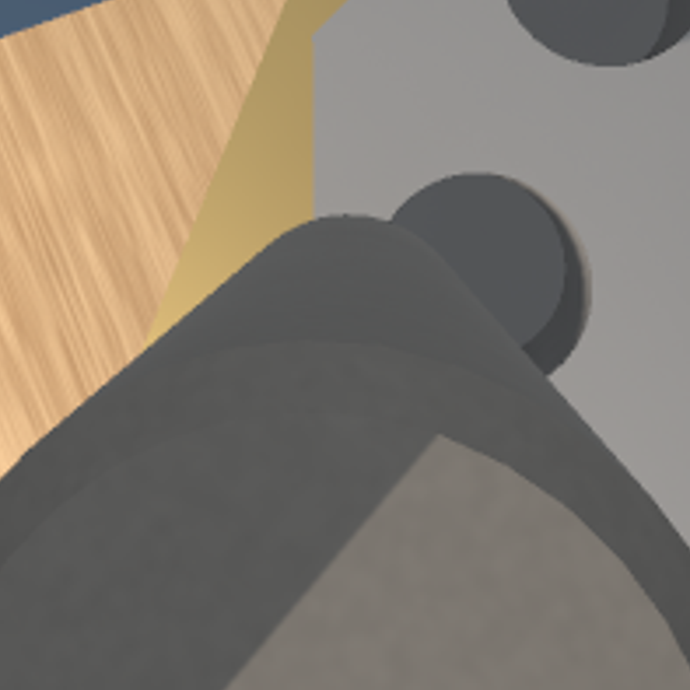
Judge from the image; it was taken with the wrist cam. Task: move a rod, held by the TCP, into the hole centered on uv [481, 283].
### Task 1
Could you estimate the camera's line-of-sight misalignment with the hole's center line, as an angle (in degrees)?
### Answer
5
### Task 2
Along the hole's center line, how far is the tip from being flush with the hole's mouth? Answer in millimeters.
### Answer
Hard to tell when looking along the axis: about 20 to 41 mm. A look from the side would help.
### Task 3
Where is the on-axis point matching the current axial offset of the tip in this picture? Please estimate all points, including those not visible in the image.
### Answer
(490, 303)
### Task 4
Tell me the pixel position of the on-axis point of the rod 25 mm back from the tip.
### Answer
(347, 368)
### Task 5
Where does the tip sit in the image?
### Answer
(349, 338)
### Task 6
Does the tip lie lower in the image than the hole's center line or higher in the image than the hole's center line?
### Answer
Lower
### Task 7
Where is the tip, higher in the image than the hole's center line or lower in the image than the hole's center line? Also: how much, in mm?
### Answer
4.3 mm lower
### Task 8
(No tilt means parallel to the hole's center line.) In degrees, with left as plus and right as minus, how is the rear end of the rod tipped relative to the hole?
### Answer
-3°
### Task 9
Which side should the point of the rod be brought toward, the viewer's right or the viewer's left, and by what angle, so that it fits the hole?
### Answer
The viewer's right, 3°
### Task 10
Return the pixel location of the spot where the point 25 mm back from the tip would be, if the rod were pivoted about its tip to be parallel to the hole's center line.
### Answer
(335, 366)
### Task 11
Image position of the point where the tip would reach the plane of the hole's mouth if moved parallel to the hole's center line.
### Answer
(361, 313)
